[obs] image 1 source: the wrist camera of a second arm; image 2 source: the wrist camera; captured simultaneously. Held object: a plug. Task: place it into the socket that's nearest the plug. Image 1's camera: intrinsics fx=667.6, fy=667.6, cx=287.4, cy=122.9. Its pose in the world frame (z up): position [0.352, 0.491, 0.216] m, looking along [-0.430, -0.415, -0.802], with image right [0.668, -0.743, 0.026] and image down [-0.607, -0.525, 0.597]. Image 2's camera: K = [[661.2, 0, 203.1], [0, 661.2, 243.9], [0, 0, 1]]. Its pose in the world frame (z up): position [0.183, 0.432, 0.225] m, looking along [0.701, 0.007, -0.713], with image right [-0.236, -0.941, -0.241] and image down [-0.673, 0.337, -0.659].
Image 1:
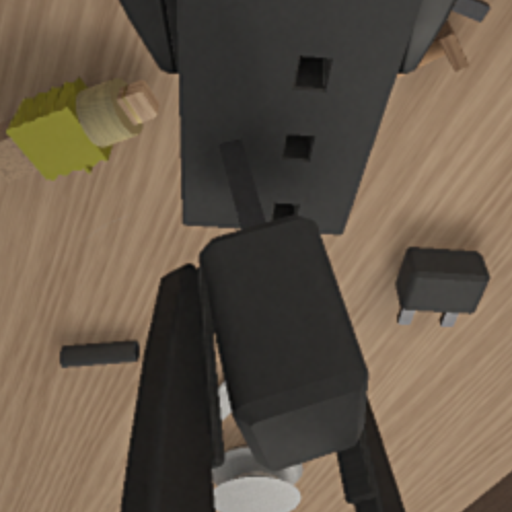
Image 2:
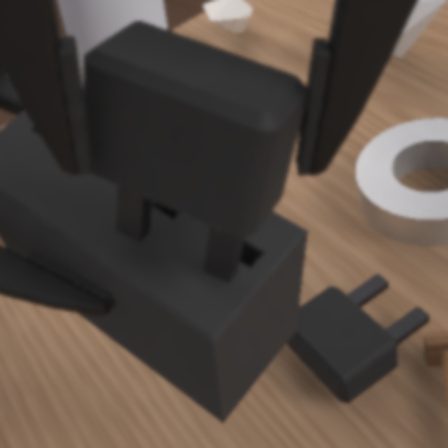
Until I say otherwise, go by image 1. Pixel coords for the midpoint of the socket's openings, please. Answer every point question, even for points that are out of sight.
x=290, y=183
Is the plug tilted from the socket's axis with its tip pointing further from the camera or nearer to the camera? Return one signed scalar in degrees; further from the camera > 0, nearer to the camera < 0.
-0.9
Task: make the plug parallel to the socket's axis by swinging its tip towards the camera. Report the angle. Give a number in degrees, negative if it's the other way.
-0.9
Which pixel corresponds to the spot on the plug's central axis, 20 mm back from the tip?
x=266, y=278
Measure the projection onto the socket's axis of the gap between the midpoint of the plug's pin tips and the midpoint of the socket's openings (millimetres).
1.2
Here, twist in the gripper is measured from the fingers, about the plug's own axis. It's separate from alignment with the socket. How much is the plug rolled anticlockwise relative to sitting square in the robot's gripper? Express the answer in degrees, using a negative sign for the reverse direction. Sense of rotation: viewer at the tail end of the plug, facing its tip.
-28.3
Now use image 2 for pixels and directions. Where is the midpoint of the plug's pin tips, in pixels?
x=175, y=252
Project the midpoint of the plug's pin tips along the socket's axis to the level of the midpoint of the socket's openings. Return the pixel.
x=176, y=255
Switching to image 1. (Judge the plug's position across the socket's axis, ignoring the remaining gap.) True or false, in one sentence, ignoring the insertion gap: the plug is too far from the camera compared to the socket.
False, it is not too far from the camera.
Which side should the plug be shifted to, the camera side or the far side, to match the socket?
The far side, 1.1 mm.
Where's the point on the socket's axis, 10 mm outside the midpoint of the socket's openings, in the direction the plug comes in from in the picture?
x=290, y=228
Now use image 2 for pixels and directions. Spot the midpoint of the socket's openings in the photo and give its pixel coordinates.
x=205, y=227
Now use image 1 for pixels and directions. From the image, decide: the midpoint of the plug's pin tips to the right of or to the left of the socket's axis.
left
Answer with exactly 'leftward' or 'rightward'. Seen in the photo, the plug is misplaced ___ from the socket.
leftward
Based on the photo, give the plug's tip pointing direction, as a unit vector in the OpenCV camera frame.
[-0.27, -0.76, 0.59]
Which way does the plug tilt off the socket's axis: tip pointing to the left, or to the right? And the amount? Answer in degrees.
16.1 degrees left
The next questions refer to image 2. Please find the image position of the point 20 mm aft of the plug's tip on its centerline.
x=183, y=181
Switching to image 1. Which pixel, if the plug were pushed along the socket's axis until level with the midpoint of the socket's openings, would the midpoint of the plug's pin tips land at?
x=240, y=178
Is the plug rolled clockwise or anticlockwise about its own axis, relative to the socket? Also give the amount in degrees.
10.5 degrees anticlockwise
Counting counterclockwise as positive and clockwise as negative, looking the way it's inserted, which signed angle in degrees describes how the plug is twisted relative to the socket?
10.5°
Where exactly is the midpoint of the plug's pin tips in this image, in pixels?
x=239, y=183
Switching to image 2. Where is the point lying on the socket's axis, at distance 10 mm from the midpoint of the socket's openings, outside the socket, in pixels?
x=202, y=201
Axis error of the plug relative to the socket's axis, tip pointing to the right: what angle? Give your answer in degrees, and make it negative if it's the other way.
-11.4
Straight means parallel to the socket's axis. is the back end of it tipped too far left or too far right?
right
